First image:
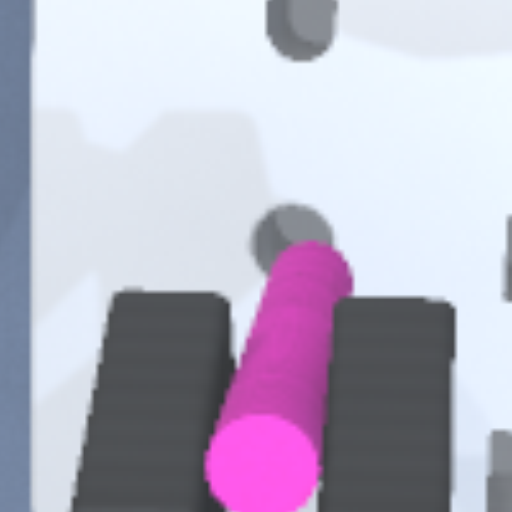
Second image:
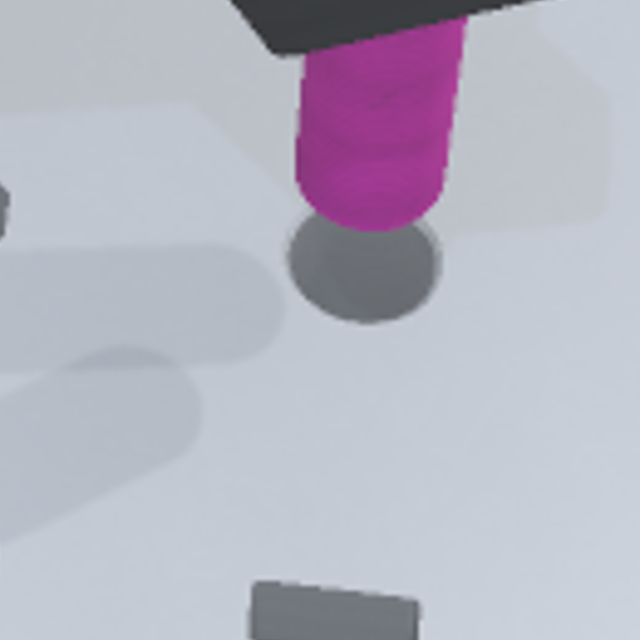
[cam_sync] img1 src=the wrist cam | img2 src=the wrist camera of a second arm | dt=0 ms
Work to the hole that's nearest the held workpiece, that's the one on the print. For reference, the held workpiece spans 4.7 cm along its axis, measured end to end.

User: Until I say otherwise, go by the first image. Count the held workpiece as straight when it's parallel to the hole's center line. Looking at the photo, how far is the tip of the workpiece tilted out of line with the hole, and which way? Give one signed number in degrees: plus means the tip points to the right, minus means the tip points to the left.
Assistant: -2°
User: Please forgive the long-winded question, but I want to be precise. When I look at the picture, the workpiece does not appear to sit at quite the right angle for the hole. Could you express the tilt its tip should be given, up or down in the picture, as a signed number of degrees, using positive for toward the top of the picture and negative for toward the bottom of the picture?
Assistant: -2°
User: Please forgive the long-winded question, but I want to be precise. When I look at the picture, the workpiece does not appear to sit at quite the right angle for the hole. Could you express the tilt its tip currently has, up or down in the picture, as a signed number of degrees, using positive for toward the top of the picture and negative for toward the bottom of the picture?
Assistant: +2°
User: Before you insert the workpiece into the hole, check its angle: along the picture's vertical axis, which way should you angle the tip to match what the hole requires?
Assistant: Down
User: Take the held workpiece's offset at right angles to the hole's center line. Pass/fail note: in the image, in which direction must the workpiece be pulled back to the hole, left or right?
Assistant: Left
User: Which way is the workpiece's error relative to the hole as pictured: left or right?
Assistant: Right
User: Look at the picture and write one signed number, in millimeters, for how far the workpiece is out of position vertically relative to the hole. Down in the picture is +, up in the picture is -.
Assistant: +0.9 mm
